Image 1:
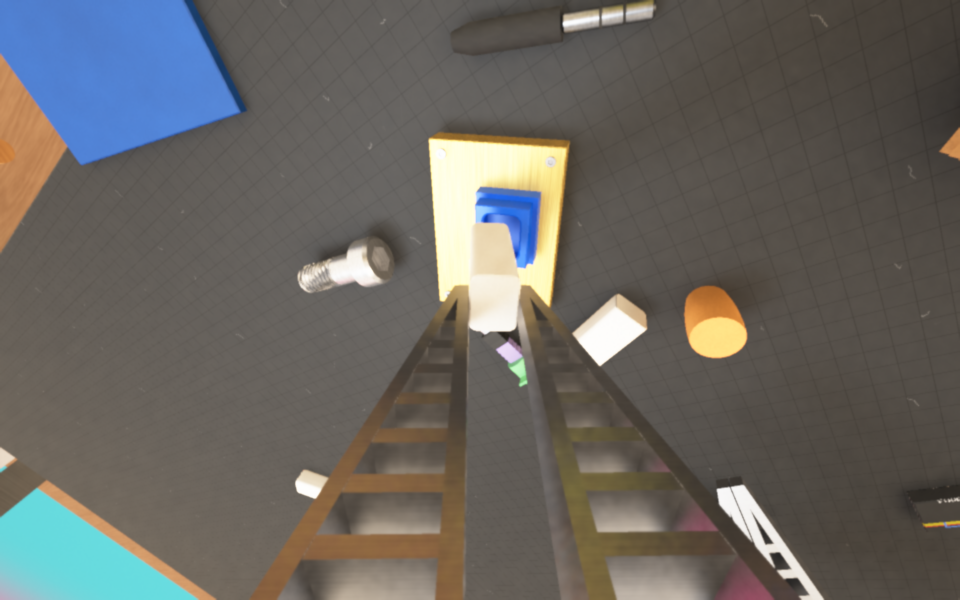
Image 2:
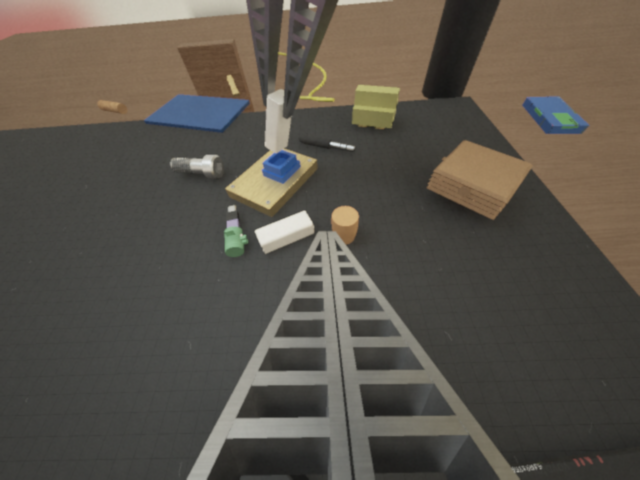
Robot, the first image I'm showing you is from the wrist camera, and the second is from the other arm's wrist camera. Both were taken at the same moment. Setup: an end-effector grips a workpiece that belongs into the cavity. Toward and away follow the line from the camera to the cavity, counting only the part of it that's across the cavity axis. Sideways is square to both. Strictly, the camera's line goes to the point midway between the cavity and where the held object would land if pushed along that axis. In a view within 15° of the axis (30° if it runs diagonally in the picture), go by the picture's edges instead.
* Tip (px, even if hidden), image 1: (488, 245)
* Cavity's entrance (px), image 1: (500, 237)
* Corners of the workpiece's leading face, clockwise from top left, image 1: (471, 223), (507, 224), (504, 267), (470, 266)
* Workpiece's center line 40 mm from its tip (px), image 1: (493, 295)
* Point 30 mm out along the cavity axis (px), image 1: (481, 274)
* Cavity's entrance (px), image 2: (279, 158)
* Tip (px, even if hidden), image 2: (276, 145)
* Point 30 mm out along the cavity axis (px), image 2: (272, 128)
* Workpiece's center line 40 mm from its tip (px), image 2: (280, 103)
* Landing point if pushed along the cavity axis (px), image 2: (278, 156)
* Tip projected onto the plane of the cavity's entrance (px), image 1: (496, 233)
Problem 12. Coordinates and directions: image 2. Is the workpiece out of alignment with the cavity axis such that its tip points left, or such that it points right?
Left
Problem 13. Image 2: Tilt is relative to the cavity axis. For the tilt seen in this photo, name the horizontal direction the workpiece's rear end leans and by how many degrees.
Right, 15°
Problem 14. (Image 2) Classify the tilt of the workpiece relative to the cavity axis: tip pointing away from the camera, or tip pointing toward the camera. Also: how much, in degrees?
Away, 8 degrees
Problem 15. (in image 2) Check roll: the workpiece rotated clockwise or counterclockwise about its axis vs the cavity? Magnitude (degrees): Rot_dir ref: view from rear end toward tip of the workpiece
Clockwise, 2 degrees
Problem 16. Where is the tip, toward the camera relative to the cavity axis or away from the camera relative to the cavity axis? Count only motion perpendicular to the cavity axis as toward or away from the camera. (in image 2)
Away
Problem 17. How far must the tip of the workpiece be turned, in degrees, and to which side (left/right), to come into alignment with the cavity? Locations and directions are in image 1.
12 degrees, right
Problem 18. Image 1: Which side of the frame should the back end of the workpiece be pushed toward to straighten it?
Left
